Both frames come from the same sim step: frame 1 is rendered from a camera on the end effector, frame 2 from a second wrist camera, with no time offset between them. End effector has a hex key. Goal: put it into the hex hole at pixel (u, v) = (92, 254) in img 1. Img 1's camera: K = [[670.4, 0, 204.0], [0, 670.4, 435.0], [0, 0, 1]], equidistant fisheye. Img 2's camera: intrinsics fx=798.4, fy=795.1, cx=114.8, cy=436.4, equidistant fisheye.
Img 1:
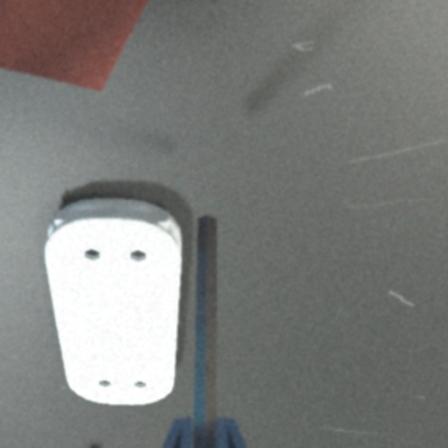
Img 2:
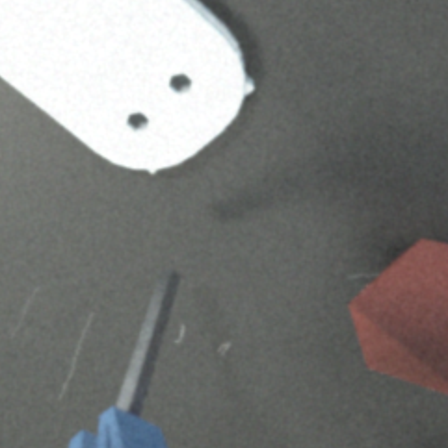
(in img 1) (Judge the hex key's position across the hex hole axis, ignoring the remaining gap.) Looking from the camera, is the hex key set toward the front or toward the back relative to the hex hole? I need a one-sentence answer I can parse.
It is set toward the front.
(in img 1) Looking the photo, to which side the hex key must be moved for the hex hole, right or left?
Left
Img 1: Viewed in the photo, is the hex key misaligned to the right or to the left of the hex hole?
Right
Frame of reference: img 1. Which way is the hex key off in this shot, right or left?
It's off to the right.
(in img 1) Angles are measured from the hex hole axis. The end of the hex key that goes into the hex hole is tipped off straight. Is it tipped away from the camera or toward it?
toward
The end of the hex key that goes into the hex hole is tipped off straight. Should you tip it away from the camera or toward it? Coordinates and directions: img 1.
away
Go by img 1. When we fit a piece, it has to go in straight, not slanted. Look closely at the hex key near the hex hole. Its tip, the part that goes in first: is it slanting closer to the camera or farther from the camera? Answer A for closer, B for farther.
A
